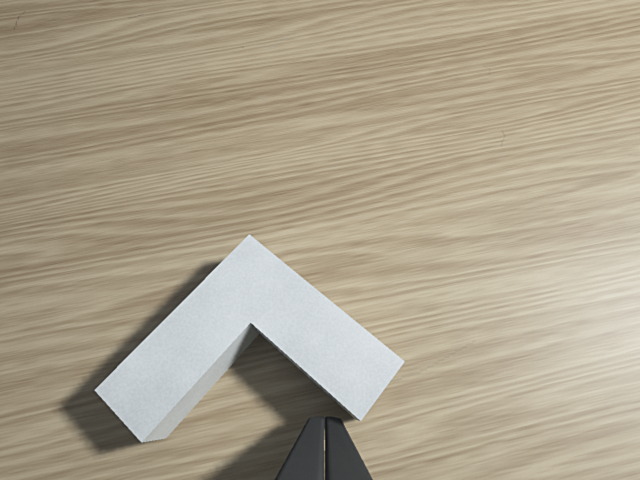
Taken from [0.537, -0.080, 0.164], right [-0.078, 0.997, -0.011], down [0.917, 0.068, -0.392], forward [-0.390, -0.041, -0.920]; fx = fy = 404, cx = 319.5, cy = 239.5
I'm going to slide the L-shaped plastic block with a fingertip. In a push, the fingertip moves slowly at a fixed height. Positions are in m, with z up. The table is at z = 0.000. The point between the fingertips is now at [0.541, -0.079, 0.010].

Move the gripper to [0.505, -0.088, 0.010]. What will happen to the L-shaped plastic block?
It slides, and turns counterclockwise by about 25° (seen from above).
